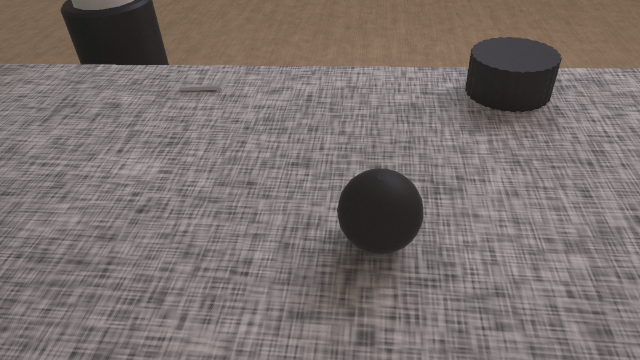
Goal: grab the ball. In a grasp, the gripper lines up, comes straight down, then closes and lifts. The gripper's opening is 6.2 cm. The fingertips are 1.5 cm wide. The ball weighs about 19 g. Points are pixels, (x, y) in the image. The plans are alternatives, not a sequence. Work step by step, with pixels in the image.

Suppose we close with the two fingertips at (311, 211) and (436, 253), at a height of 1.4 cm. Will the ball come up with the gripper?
Way in: clear.
The fingers overlap it by 2.5 cm from their tips.
Width at the pads: 3.8 cm
Once gripped, the pads press on it head-on.
Weight: about 19 g
Center of mass: (379, 211), 0.9 cm horizontally from the middle of where it's gripped
The pads can hold that.
Answer: Yes

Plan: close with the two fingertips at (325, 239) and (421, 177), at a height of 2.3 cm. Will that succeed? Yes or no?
Way in: clear.
The fingers overlap it by 1.6 cm from their tips.
Width at the pads: 3.8 cm
Once gripped, the pads press on it about 10° from head-on.
Weight: about 19 g
Center of mass: (379, 211), 0.1 cm horizontally from the middle of where it's gripped
The pads can hold that.
Answer: Yes
